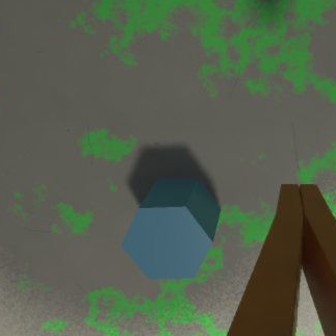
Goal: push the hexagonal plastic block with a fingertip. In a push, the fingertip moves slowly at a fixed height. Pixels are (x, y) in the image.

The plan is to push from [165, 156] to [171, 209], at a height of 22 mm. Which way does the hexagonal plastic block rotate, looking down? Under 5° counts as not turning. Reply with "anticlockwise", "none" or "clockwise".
none
